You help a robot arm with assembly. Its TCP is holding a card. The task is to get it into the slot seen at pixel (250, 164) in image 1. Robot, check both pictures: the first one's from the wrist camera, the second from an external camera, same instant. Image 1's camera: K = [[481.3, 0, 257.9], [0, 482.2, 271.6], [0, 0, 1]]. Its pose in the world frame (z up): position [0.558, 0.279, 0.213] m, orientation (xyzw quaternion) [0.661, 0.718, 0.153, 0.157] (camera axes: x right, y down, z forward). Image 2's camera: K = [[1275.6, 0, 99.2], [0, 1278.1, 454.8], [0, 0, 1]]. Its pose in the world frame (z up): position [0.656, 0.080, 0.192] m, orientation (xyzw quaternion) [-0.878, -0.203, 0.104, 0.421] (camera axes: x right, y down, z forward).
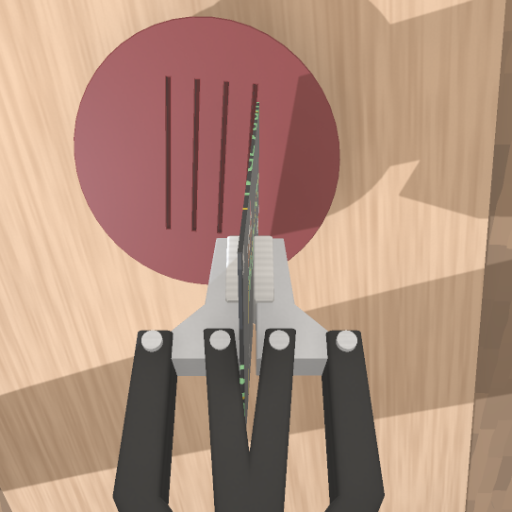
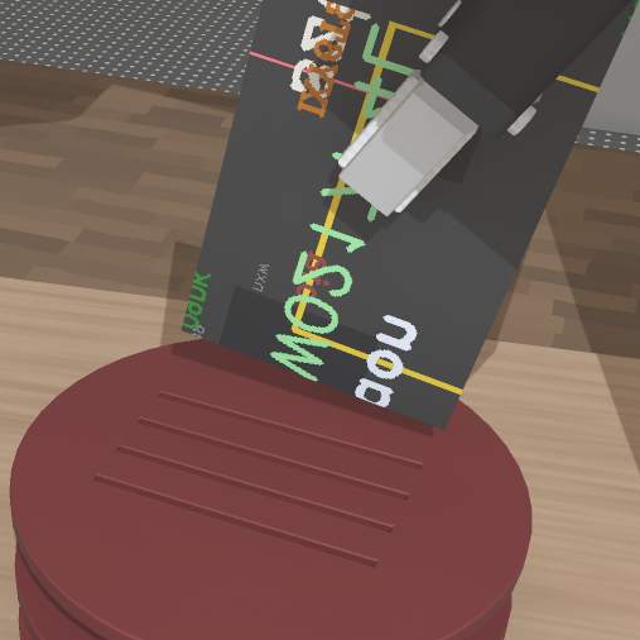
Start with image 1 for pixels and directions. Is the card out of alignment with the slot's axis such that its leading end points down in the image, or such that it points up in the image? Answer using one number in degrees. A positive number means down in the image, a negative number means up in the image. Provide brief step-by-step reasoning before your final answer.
Leading end at (257, 181)
50 mm back along its center line: (250, 263)
If it were straight, that would be at (252, 232)
The difference has a component of 32.3 px down in the image
At about 3.6 px/mm, that's 32.3 / 3.6 = 9.0 mm
Its rear end leans asin(9.0 / 50) = 10° that way, so its leading end points up in the image
Answer: -10
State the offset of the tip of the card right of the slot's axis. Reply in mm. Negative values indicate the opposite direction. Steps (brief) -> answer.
Leading end at (257, 181), slot at (250, 164)
Gap along the axis ≈ 10.8 mm
Pushed straight in, it lands at (258, 173)
Its miss has a component of 8.2 px right
Scale that way ≈ 2.74 px/mm
Offset = 8.2 / 2.74 = 3.0 mm
Answer: +3.0
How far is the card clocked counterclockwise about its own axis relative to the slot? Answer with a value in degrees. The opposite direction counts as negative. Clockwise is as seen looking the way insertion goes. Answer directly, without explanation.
+4
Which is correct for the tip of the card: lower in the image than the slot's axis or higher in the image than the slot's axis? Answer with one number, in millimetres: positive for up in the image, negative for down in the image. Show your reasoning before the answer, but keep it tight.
Leading end at (257, 181), slot at (250, 164)
Gap along the axis ≈ 10.8 mm
Pushed straight in, it lands at (258, 173)
Its miss has a component of 9.1 px down in the image
Scale that way ≈ 2.73 px/mm
Offset = 9.1 / 2.73 = 3.3 mm
Answer: -3.3
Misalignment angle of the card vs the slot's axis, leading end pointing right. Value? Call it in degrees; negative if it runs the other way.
+1
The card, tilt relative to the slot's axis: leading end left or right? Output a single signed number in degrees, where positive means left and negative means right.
-1
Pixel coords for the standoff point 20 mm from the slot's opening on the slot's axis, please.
(247, 178)
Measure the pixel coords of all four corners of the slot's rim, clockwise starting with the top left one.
(253, 86), (257, 86), (247, 233), (243, 233)
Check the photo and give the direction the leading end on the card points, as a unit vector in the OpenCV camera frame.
[0.04, -0.58, 0.81]
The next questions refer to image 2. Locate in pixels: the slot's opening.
(285, 428)
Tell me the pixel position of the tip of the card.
(310, 378)
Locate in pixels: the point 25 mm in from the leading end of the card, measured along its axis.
(347, 272)
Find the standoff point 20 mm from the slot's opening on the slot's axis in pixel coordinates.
(293, 343)
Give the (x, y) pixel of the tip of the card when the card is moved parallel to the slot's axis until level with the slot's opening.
(305, 423)
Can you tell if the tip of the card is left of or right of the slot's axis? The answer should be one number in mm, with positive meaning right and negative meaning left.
+3.9
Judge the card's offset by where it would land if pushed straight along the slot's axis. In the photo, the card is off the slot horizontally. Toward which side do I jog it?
The left side
